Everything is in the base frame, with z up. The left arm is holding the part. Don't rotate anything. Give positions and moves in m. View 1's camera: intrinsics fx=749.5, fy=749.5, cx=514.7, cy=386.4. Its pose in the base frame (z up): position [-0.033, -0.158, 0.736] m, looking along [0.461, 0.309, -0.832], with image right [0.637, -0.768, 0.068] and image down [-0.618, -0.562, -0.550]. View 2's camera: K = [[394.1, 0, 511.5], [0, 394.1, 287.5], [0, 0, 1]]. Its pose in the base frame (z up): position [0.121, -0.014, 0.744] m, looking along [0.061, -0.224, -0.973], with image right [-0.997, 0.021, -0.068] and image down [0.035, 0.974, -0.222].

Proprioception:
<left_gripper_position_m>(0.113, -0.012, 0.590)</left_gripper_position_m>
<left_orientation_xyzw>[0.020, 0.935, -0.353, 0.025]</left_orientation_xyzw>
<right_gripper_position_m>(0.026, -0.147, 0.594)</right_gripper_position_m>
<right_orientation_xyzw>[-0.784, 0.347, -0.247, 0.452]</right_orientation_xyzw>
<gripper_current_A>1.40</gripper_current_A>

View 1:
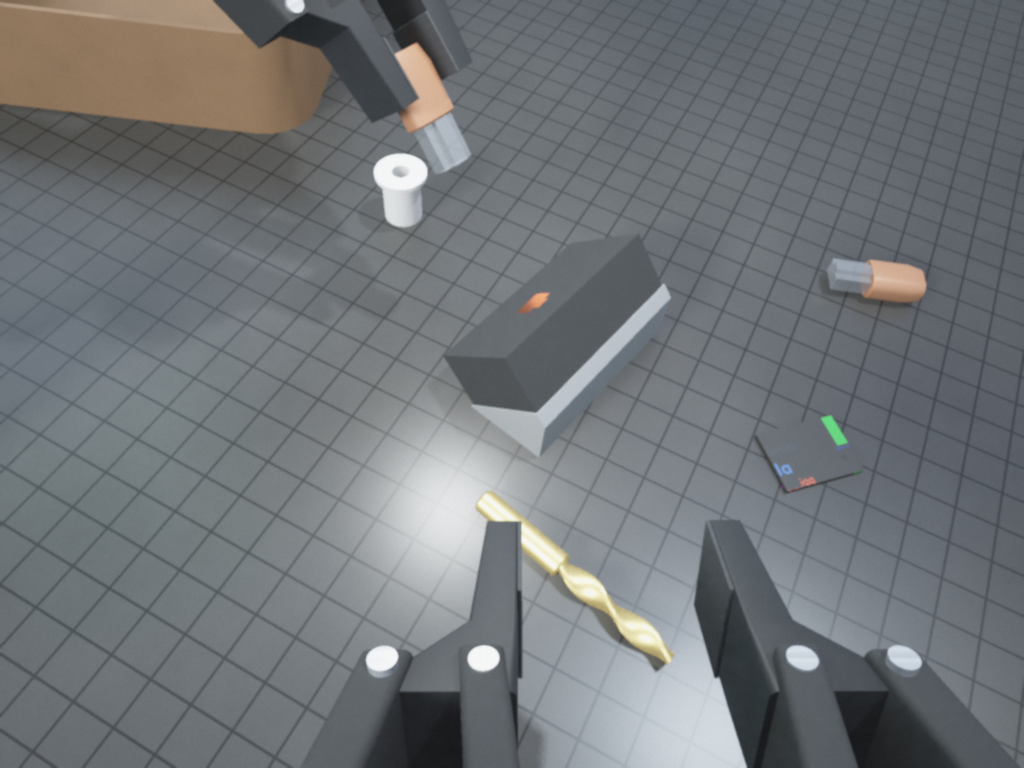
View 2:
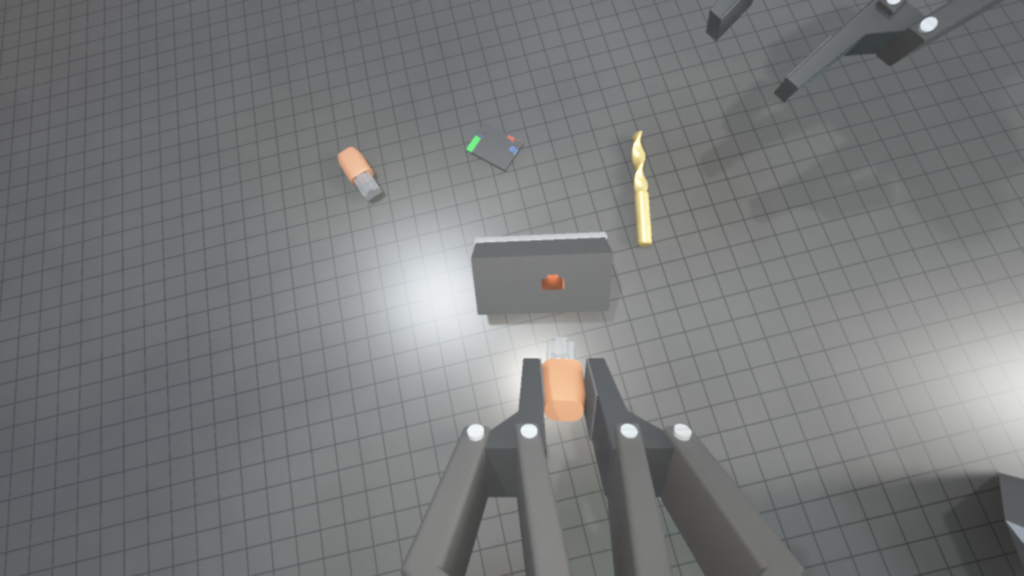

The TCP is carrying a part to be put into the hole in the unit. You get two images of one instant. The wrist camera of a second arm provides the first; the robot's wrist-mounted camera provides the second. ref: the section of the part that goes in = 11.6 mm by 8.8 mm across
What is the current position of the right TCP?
(0.026, -0.147, 0.594)
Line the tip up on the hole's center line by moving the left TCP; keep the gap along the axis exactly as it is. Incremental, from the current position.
(0.000, -0.001, 0.001)
